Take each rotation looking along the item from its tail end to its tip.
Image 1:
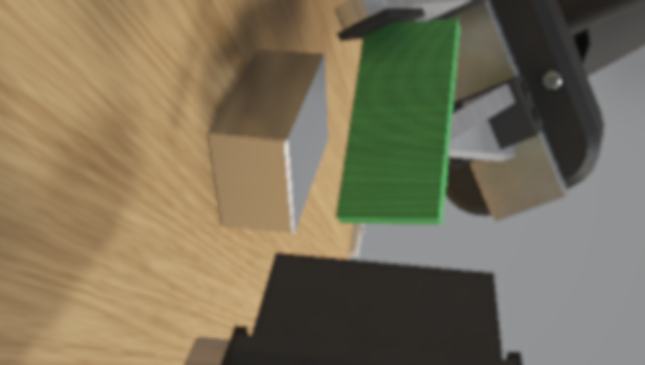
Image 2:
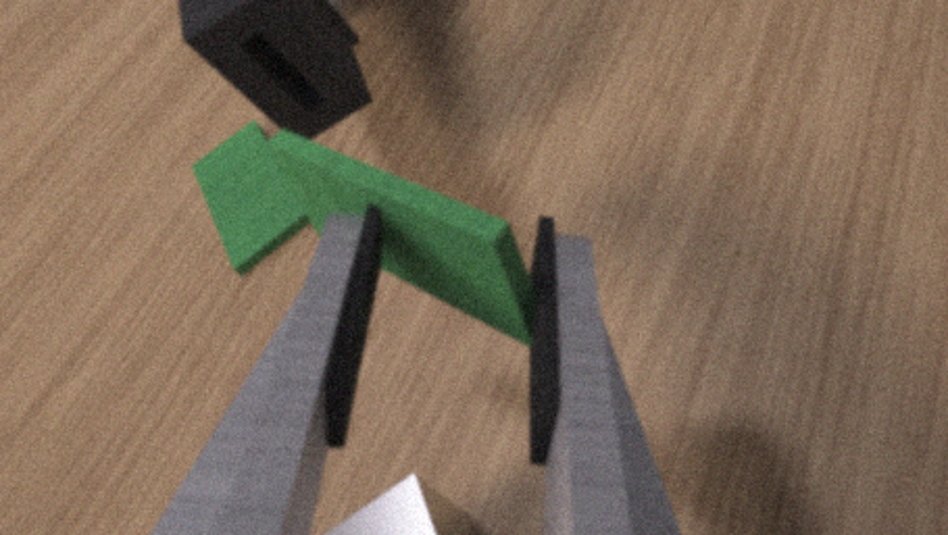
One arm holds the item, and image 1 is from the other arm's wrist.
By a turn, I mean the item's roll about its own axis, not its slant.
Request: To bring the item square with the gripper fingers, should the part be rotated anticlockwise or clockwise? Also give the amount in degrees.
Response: clockwise, 32°
